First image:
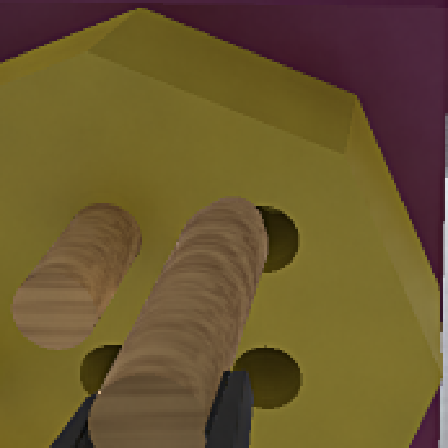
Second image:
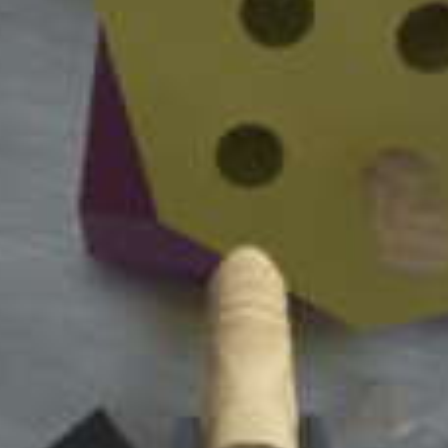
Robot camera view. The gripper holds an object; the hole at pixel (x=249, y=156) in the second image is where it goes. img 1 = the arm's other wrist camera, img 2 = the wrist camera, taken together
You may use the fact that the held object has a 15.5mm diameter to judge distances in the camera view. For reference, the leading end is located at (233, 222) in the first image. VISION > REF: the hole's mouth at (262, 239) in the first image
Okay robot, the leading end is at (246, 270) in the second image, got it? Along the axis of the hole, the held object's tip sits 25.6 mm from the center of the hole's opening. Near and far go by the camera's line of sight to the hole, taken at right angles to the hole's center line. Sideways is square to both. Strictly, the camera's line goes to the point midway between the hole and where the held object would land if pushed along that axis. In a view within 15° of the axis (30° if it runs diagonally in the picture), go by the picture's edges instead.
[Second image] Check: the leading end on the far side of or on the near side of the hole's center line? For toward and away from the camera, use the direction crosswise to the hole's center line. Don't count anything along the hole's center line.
far side
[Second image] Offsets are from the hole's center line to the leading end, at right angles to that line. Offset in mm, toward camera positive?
-14.9 mm
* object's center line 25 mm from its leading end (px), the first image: (208, 283)
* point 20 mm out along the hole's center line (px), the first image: (248, 281)
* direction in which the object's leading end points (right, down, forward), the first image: [0.01, -0.27, 0.96]
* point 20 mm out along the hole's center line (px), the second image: (251, 194)
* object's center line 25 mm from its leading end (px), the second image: (247, 335)
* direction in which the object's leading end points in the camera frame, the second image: [-0.01, -0.44, 0.90]
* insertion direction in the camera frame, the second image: [-0.01, -0.44, 0.90]
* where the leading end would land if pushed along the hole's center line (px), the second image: (244, 216)
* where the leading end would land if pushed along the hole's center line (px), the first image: (253, 174)
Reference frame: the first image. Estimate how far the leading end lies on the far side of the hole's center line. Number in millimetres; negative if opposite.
-13.5
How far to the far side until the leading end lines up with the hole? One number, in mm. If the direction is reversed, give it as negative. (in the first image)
13.5
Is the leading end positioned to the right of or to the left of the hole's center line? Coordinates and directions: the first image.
left
